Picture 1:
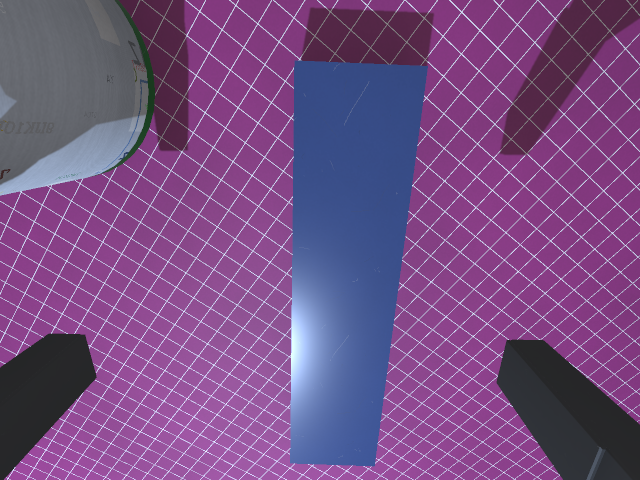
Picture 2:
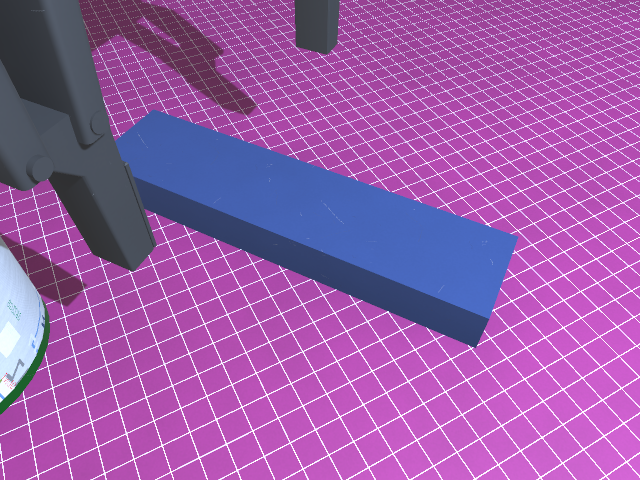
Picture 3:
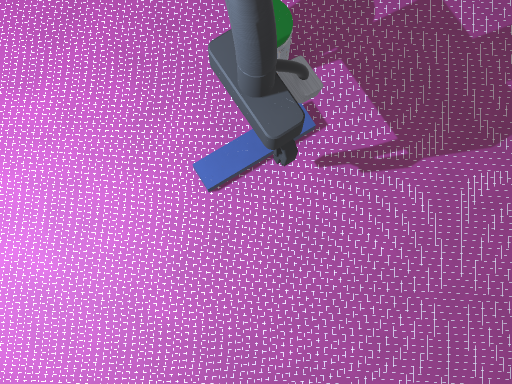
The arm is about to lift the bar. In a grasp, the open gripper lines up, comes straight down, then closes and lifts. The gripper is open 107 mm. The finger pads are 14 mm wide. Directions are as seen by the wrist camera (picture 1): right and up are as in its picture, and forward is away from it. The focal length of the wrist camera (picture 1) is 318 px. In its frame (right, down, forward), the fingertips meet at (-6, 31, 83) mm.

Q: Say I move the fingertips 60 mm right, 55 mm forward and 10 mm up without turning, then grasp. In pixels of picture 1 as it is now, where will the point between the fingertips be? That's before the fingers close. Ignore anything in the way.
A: (444, 289)

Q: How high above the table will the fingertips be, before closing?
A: 5 mm

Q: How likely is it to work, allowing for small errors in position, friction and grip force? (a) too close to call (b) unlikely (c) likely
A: b

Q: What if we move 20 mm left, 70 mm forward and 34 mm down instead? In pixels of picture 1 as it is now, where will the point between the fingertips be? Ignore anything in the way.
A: (265, 373)

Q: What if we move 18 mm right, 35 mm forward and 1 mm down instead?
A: (351, 327)

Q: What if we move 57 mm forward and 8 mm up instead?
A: (305, 291)

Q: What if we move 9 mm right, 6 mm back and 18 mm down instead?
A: (331, 443)

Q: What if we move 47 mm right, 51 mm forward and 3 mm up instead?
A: (416, 307)

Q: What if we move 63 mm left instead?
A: (56, 358)
